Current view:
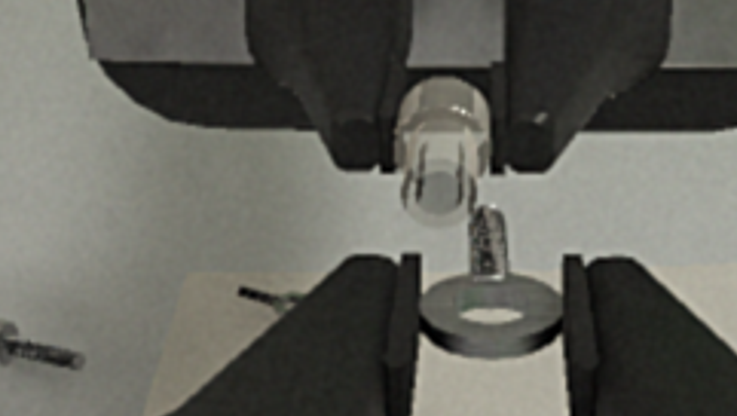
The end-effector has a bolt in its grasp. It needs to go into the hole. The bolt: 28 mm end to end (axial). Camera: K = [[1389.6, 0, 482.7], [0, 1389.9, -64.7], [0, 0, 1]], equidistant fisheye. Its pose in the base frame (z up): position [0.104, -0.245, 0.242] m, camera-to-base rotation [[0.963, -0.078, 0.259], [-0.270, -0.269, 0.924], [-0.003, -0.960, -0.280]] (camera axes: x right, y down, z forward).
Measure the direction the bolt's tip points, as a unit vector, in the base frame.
[0.25, 0.97, -0.06]
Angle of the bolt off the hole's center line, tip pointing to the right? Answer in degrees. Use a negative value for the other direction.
-1
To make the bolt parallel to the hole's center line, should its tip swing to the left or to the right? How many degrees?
1° right
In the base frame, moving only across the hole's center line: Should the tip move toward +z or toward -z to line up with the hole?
+z
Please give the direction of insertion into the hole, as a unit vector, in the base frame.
[0.27, 0.96, -0.08]
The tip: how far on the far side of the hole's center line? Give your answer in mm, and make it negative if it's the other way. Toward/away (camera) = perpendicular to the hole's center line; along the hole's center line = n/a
2.6
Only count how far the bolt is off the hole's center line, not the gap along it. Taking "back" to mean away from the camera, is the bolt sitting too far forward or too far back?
too far back
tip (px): (486, 220)
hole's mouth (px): (439, 193)
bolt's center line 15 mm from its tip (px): (489, 284)
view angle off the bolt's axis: 25°
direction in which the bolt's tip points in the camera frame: [-0.02, -0.22, 0.97]
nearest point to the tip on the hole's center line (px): (438, 196)
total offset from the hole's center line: 5.8 mm
